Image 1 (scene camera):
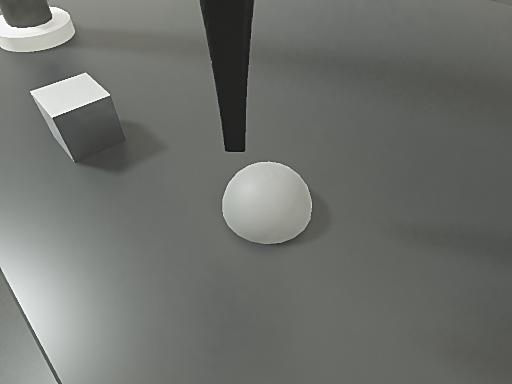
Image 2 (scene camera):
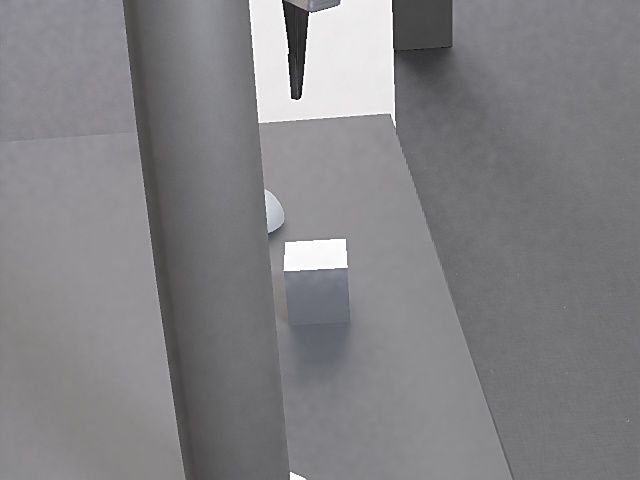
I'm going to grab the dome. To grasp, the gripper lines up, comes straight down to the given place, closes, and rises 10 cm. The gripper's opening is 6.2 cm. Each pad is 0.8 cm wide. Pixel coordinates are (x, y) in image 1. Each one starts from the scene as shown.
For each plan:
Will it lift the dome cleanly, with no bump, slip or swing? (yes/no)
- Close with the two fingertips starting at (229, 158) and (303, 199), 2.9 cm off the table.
no
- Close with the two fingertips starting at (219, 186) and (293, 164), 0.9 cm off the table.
no
